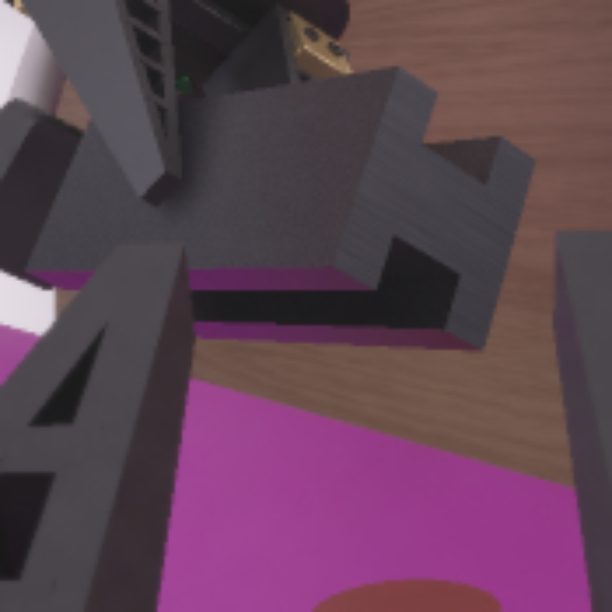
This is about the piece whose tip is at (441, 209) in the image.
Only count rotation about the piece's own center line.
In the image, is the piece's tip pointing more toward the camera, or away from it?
toward

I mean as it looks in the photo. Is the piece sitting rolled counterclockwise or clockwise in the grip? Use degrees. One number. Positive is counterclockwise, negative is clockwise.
0
